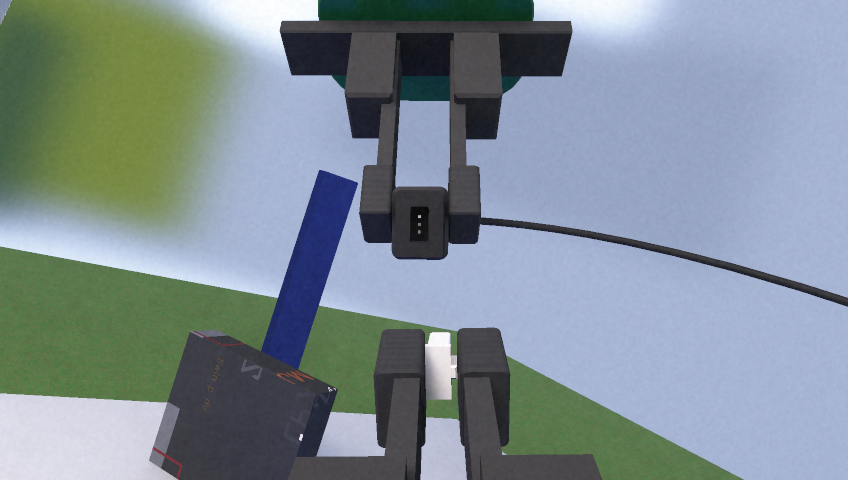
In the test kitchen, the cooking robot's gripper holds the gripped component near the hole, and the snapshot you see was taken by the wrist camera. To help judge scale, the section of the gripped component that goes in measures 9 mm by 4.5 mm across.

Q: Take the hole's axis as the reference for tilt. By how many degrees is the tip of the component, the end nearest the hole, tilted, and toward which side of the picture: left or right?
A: 2° to the right

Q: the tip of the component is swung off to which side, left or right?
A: right

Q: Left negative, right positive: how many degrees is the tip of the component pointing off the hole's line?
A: 2°

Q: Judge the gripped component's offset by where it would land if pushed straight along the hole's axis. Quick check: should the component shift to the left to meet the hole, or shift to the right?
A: It should shift to the left.

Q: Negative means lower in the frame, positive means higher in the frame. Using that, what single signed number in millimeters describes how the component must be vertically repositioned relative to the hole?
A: +26.6 mm

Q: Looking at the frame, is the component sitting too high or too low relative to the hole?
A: Too low

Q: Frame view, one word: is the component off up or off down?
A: down
